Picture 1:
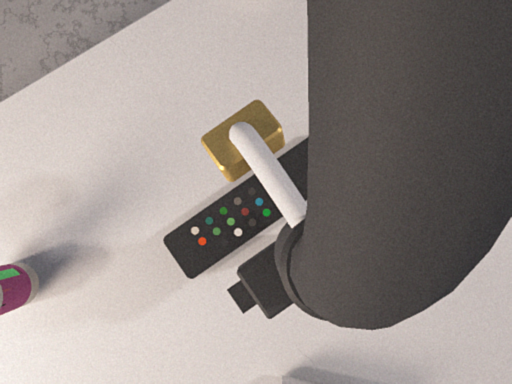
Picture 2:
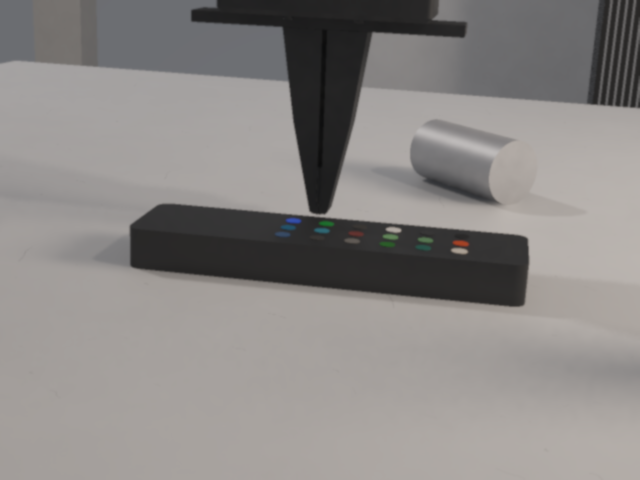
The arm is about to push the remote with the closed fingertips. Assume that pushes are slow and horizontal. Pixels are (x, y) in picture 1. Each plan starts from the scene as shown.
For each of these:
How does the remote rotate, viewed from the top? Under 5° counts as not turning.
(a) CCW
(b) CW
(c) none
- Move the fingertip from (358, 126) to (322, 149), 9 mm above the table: c
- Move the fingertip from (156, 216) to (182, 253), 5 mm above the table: a
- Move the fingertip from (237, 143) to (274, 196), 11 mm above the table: b
